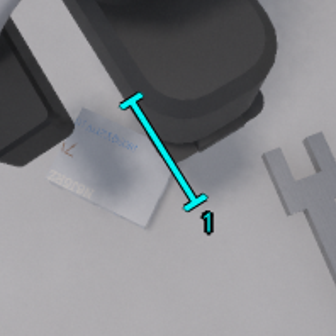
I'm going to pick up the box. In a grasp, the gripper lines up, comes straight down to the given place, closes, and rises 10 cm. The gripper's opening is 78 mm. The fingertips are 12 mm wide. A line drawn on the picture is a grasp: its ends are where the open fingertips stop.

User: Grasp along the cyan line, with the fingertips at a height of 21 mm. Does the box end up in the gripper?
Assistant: No
